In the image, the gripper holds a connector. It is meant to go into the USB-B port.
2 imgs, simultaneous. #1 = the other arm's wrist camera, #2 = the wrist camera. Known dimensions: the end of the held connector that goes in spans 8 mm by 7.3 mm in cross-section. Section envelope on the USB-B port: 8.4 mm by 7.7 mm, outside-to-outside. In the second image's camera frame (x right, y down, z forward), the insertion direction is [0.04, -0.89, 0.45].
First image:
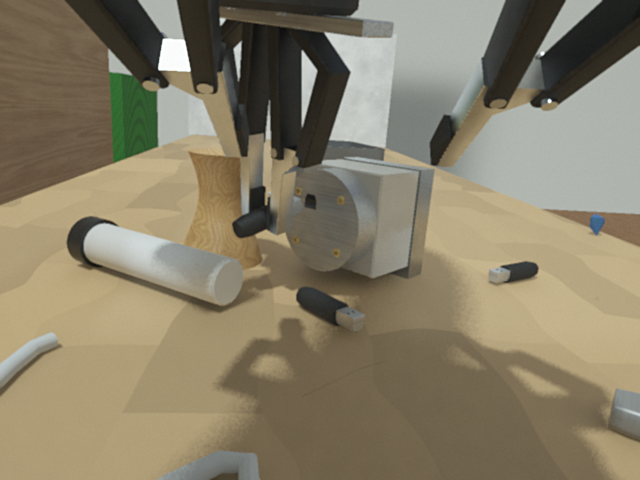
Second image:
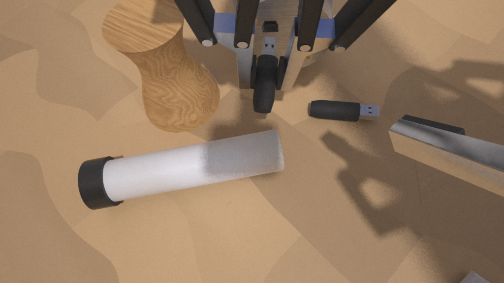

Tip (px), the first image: (298, 203)
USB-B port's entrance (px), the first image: (310, 201)
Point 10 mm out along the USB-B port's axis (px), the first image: (298, 202)
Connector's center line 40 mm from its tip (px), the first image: (241, 228)
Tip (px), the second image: (269, 39)
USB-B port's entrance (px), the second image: (270, 26)
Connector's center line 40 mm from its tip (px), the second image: (262, 105)
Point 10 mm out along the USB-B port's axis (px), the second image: (270, 39)
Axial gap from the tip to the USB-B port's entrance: 10 mm
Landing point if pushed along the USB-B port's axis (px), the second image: (270, 26)
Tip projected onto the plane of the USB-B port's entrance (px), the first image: (310, 201)

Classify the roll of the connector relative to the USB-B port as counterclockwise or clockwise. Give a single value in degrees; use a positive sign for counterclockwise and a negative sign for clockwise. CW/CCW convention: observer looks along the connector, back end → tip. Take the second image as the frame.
-8

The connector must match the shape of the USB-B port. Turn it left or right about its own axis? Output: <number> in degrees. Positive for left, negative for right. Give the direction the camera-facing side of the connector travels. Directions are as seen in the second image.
+8

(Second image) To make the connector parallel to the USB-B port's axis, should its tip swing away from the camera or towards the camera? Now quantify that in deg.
Away, 16 deg

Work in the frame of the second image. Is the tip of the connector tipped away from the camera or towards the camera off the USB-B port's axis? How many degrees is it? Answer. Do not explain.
Towards, 16 deg

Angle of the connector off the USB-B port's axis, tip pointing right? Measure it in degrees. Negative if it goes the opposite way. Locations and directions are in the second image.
+5

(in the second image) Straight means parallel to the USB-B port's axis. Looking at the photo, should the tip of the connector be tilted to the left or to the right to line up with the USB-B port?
To the left.
